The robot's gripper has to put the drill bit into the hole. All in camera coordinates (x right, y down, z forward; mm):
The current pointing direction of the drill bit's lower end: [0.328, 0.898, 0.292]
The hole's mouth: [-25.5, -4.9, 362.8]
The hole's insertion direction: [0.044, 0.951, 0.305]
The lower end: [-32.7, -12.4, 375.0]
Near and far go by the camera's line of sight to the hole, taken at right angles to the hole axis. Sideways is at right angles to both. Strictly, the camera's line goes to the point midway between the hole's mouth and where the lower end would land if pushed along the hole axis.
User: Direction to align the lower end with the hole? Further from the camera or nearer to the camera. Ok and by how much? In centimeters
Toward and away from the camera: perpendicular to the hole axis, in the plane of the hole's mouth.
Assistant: Nearer, 1.5 cm
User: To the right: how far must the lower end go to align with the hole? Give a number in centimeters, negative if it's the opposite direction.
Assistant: +0.6
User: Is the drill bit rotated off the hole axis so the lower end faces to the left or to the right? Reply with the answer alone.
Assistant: Right
